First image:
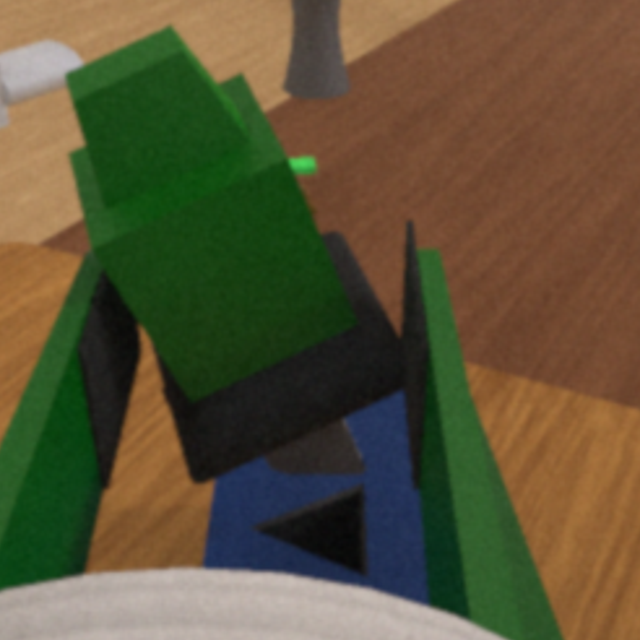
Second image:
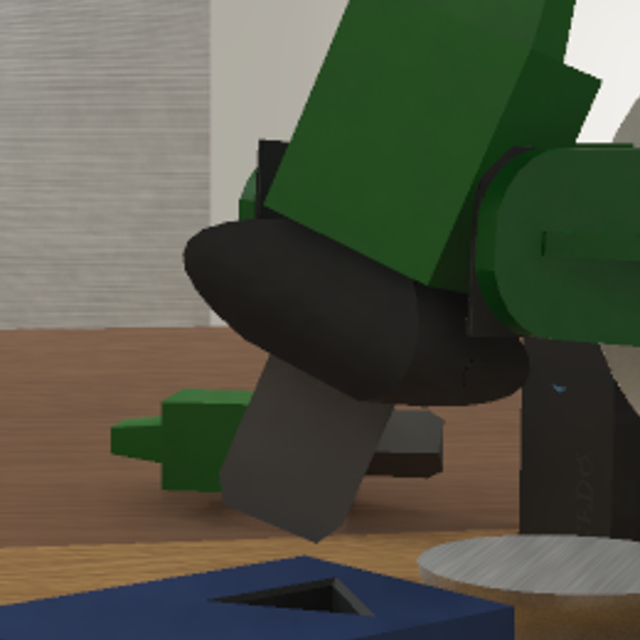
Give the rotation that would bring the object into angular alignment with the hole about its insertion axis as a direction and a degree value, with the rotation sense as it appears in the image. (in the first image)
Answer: clockwise 16 deg

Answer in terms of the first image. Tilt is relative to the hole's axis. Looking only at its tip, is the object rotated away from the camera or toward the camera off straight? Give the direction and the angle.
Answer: Away from the camera, 15°

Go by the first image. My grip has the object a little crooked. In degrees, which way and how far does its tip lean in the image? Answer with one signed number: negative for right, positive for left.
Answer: -17°

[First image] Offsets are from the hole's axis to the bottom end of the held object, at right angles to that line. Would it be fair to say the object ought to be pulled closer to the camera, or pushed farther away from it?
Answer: pulled
